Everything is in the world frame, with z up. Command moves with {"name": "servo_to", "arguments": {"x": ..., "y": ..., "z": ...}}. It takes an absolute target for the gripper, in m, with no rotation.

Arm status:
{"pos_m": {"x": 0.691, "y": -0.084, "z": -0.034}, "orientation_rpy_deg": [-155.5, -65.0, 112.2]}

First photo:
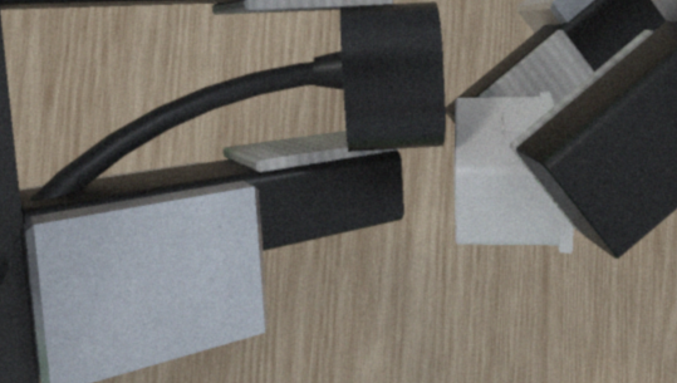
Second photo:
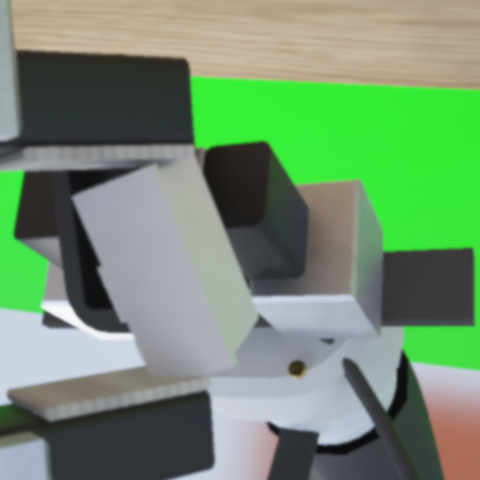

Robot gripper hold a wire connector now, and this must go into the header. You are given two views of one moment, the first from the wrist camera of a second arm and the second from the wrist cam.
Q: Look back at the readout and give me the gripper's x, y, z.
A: {"x": 0.691, "y": -0.084, "z": -0.034}
